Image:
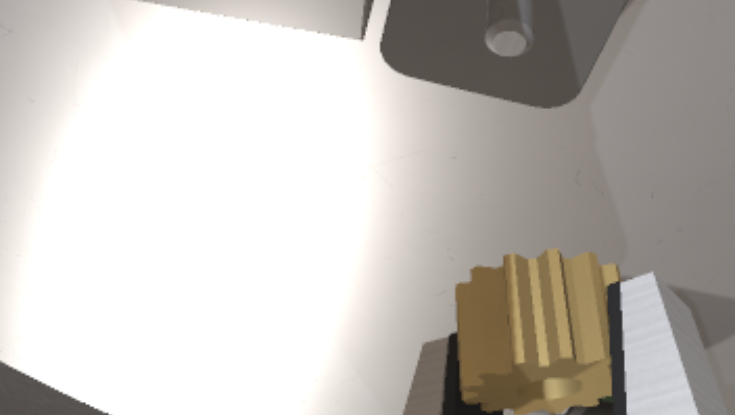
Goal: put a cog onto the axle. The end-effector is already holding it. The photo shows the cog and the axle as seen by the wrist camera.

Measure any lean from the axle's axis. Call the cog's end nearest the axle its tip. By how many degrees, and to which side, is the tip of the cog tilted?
5° to the left

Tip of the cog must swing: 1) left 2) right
2

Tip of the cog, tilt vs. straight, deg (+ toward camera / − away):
5°

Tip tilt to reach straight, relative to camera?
5° away from the camera.

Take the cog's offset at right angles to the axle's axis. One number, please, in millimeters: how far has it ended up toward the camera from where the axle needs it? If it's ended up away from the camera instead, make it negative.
-11.4 mm

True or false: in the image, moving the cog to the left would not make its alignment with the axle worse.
True

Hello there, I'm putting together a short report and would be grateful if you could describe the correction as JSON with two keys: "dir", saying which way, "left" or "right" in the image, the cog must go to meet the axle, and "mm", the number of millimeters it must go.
{"dir": "left", "mm": 5.2}
